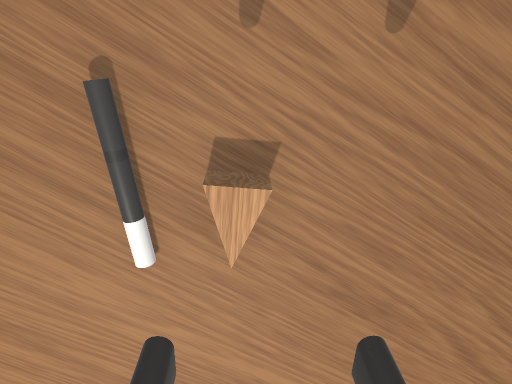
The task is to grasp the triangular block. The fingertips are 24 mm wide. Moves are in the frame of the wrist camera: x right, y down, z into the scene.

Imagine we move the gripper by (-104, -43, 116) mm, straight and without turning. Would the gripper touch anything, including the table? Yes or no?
No

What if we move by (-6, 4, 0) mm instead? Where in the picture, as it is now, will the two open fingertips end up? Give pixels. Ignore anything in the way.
(157, 371) and (336, 370)

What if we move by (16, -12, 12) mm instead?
(222, 314) and (384, 315)
